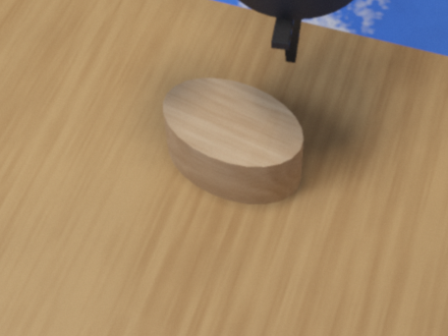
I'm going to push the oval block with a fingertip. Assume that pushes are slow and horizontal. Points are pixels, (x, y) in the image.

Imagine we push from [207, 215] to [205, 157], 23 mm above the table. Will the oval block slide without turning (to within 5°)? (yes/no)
no
